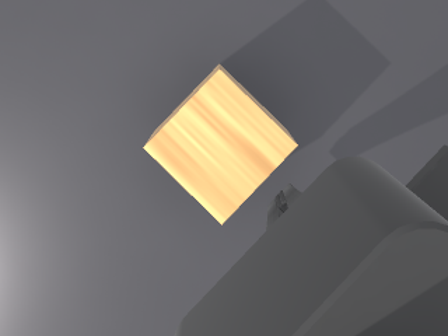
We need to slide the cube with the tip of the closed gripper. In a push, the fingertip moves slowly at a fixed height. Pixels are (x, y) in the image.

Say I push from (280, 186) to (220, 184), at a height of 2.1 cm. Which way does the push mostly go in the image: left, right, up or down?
left

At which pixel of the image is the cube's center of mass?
(220, 137)

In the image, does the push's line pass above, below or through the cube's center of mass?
Below it

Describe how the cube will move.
It slides, and turns clockwise by about 20° (seen from above).
